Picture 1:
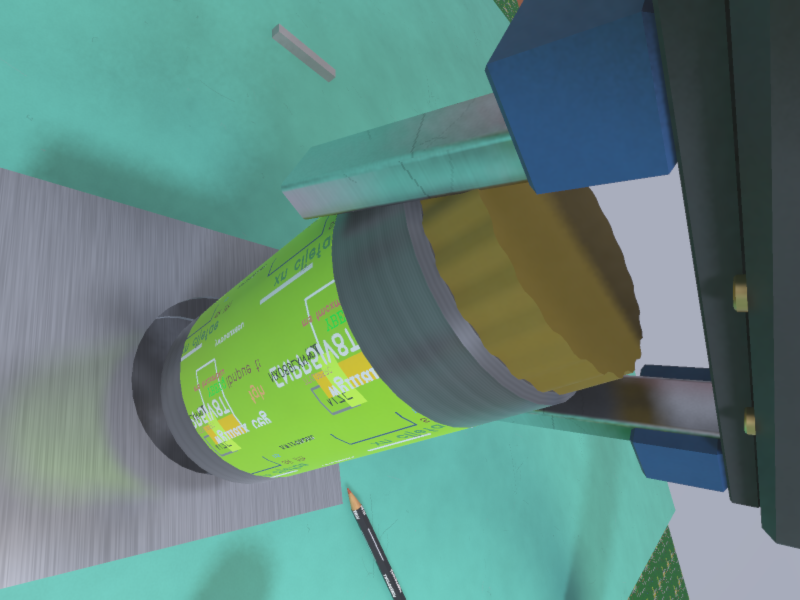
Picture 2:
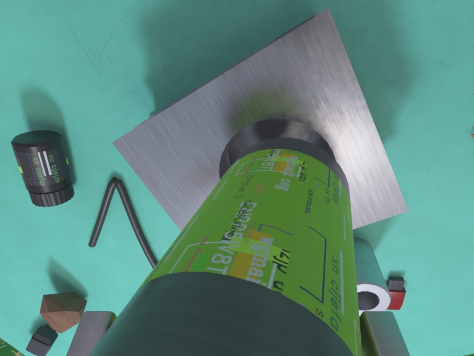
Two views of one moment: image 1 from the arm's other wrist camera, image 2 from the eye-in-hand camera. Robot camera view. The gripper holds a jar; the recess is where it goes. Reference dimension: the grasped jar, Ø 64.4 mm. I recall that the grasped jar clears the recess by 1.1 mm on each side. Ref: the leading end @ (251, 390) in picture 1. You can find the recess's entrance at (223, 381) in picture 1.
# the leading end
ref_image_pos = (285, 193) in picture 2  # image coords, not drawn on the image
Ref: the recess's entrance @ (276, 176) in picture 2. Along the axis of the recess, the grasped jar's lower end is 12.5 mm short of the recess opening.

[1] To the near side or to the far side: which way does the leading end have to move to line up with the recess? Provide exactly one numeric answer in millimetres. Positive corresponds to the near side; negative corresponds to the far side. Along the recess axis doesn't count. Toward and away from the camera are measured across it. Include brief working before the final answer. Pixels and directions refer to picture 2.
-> Picture 2: leading end at (285, 193), recess at (276, 176)
Picture 1: leading end at (251, 390), recess at (223, 381)
Let g be the gap along the axis, d the offset away from picture 2's camera, and s the offset to the right in picture 2
s ≈ 5.3 mm
In picture 2 it looks 8.9 mm out along the axis: 0.46 g + 0.89 d - 0.03 s = 8.9
In picture 1 it looks 8.0 mm out along the axis: 0.57 g - 0.59 d + 0.57 s = 8.0
Solving: g = 12.6 mm, d = 3.7 mm
So: 3.7

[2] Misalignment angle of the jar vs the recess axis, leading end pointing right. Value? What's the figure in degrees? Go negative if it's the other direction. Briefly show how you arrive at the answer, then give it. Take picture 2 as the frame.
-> Leading end at (285, 193)
50 mm back along its center line: (265, 256)
If it were straight, that would be at (285, 259)
The difference has a component of 19.3 px left
At about 2.61 px/mm, that's 19.3 / 2.61 = 7.4 mm
Its tail end leans asin(7.4 / 50) = 9° that way, so its leading end points right
So: 9

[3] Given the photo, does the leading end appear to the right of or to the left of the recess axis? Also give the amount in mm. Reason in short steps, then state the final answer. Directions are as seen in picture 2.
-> Leading end at (285, 193), recess at (276, 176)
Gap along the axis ≈ 12.5 mm
Pushed straight in, it lands at (285, 182)
Its miss has a component of 9.4 px right
Scale that way ≈ 1.77 px/mm
Offset = 9.4 / 1.77 = 5.3 mm
So: 5.3 mm right
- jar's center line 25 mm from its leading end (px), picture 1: (289, 371)
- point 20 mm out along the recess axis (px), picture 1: (256, 370)
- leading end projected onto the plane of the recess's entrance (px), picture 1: (230, 397)

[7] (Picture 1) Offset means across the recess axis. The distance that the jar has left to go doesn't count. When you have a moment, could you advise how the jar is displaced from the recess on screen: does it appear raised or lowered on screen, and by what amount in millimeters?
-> Lowered, 6.4 mm

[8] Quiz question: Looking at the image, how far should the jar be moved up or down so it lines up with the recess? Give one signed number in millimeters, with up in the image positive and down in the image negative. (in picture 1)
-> +6.4 mm
